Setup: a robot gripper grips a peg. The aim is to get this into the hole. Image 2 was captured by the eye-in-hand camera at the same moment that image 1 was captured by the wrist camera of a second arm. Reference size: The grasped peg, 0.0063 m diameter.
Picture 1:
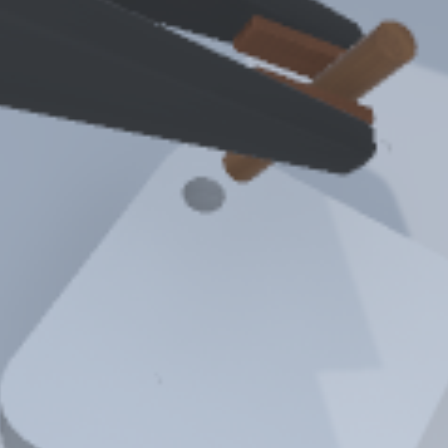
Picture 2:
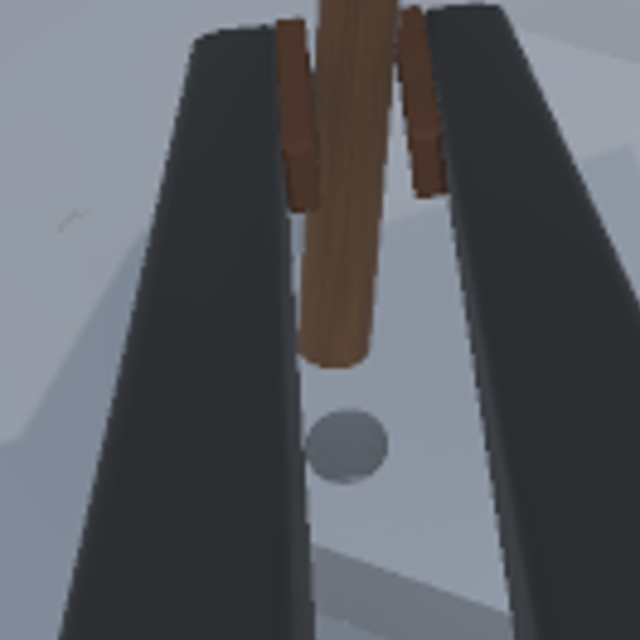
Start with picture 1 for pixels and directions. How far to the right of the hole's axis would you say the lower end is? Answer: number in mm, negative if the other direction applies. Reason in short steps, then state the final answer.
Lower end at [239, 164], hole at [204, 194]
Gap along the axis ≈ 9.3 mm
Pushed straight in, it lands at [230, 196]
Its miss has a component of 26.4 px to the right
Scale that way ≈ 5.94 px/mm
Offset = 26.4 / 5.94 = 4.4 mm
Answer: 4.4
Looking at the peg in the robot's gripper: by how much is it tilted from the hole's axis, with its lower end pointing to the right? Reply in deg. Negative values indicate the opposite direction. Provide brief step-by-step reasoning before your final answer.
Lower end at [239, 164]
30 mm back along its center line: [344, 82]
If it were straight, that would be at [275, 41]
The difference has a component of 77.9 px to the right
At about 7.26 px/mm, that's 77.9 / 7.26 = 10.7 mm
Its top leans asin(10.7 / 30) = 21° that way, so its lower end points to the left
Answer: -21
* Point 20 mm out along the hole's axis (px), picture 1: [221, 122]
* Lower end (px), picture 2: [333, 345]
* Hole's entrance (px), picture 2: [346, 446]
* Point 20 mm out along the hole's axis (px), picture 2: [329, 325]
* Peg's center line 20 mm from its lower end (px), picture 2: [348, 148]
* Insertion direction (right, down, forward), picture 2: [0.00, 0.62, 0.79]
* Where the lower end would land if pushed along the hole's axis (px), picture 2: [341, 400]
